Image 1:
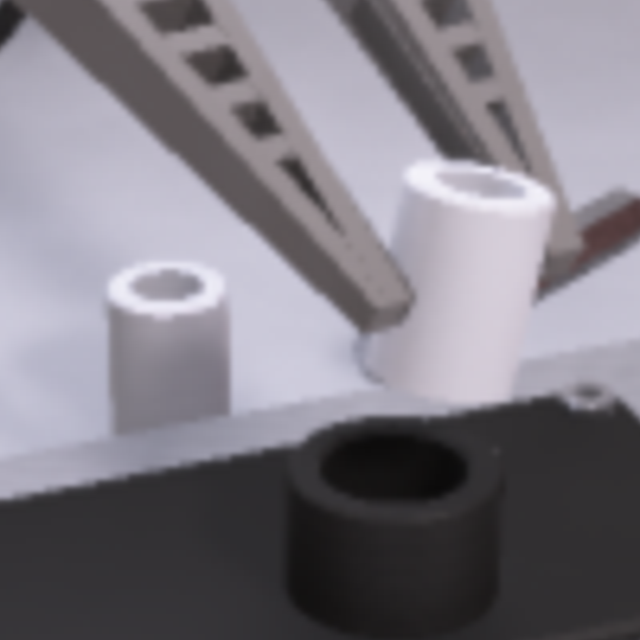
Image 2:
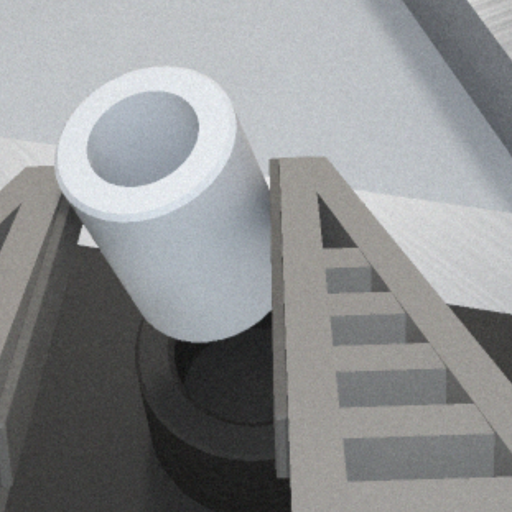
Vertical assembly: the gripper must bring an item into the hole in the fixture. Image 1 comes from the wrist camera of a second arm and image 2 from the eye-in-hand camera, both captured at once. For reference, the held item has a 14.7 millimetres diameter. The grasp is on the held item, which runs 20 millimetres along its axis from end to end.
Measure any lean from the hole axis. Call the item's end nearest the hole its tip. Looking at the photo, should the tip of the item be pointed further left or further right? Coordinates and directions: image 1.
It should be pointed further right.
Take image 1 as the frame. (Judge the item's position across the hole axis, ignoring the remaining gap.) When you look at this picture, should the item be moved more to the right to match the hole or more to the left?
left
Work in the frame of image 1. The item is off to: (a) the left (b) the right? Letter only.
b
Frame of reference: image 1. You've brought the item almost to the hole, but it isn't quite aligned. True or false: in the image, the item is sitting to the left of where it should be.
False
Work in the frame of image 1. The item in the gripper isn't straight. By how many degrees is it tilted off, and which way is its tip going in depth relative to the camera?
7°, tip toward the camera
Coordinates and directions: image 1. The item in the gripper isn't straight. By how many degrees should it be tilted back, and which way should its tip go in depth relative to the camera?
7°, tip away from the camera
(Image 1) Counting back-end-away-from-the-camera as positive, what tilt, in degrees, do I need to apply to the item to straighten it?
-7 degrees
